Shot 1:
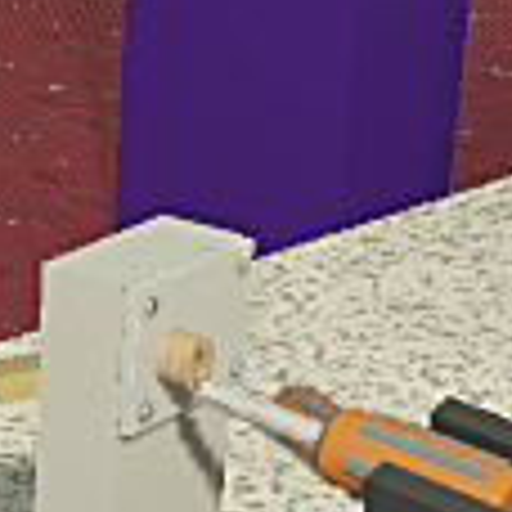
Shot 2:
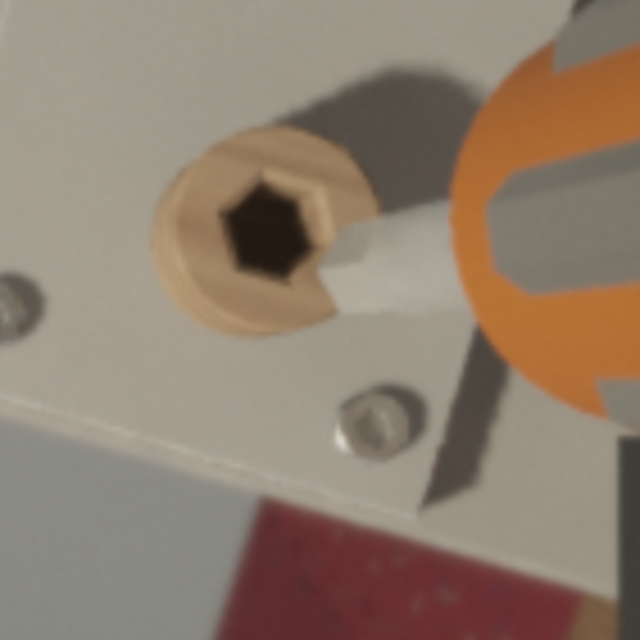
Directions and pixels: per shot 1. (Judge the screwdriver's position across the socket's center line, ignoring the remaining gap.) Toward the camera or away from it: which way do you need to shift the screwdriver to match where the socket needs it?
Toward
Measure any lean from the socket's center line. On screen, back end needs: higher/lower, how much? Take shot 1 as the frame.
Higher, 4.8°
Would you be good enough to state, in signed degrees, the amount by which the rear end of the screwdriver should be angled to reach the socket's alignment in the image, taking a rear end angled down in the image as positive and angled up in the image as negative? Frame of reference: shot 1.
-4.8°
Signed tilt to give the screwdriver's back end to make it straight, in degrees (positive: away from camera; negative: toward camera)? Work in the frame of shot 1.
-2.7°
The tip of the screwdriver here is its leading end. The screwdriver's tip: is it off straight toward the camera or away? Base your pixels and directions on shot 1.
Toward, by 2.7°.
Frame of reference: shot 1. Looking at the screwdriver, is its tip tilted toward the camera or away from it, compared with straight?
toward
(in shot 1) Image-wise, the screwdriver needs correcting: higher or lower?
Higher
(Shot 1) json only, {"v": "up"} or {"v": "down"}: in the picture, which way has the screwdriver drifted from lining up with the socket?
{"v": "down"}
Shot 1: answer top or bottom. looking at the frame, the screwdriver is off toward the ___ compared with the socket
bottom
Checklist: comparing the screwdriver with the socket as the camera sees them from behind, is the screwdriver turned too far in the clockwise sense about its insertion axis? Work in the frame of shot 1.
No
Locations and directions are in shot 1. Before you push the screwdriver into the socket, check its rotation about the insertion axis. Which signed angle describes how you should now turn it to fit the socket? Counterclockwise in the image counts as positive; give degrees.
-16.8°
